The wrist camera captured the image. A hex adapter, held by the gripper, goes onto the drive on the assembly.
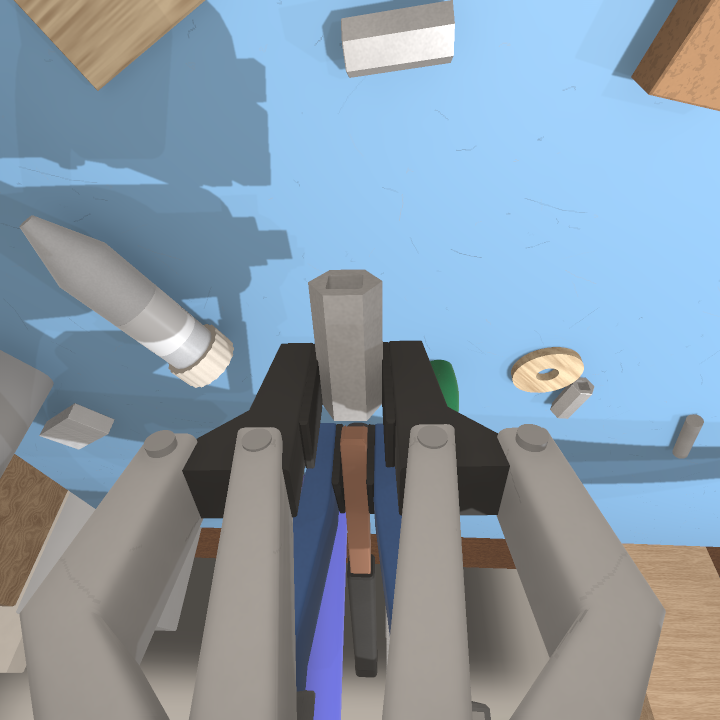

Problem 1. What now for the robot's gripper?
Shift the hex adapter 1 mm away from the camera. Then guide it straight on.
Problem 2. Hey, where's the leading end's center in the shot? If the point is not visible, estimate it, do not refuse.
(352, 404)
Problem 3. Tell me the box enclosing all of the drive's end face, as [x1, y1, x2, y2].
[342, 425, 365, 440]
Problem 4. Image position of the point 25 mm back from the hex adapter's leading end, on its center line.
(346, 303)
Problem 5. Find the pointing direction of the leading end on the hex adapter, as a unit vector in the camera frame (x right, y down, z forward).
[0.03, 0.83, 0.55]
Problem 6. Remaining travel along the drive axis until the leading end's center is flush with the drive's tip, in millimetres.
10 mm
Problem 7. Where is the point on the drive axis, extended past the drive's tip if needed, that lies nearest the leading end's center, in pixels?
(352, 400)
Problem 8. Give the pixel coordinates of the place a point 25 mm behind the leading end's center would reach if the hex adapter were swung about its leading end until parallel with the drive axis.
(346, 304)
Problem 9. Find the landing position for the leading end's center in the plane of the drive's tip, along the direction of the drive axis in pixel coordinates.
(353, 436)
